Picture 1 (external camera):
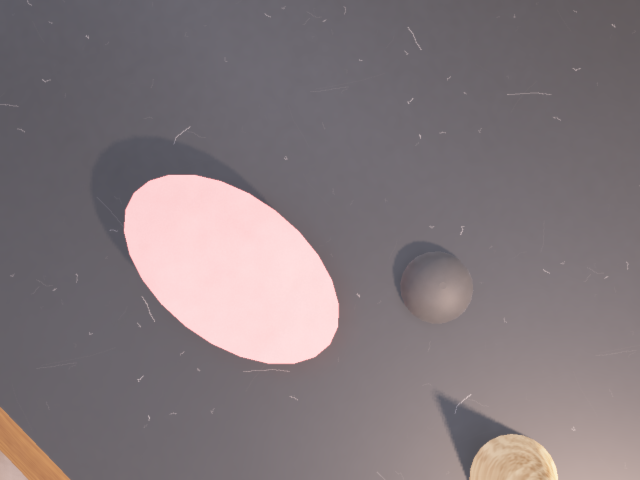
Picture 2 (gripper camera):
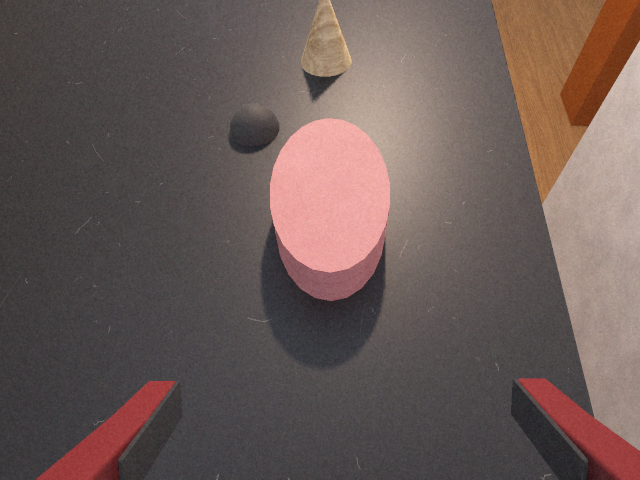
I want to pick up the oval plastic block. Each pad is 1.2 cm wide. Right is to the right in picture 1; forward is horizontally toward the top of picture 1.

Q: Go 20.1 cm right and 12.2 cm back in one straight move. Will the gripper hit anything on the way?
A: No
